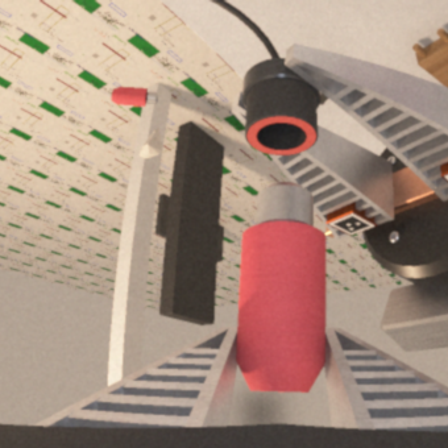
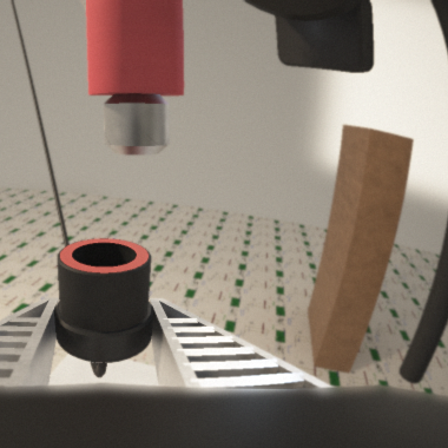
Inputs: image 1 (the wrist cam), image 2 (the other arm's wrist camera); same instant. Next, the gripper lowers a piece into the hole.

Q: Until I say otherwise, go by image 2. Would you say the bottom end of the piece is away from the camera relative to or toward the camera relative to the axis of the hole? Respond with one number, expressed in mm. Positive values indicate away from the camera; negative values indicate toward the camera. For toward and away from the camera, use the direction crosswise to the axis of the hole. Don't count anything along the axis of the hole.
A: +4.9
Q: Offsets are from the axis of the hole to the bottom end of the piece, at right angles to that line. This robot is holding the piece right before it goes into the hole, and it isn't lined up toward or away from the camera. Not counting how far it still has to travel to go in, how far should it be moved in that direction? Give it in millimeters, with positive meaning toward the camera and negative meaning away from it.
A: +4.9 mm
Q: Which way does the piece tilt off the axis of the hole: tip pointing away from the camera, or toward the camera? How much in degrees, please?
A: toward, 0.6 degrees
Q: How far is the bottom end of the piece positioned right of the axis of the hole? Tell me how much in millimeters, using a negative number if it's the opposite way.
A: +7.4
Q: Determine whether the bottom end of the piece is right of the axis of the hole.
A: yes
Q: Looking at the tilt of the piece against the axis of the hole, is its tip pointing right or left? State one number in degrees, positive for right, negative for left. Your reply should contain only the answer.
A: +1.3
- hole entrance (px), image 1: (281, 136)
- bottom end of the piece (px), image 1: (285, 190)
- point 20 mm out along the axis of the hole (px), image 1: (281, 191)
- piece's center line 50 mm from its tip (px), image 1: (280, 376)
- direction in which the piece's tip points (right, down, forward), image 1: [0.04, -0.98, 0.18]
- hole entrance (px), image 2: (104, 254)
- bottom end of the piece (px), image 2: (136, 152)
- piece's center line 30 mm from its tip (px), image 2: (135, 28)
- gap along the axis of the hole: 24.4 mm
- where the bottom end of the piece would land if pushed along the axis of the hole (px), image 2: (133, 247)
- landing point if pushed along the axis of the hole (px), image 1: (285, 120)
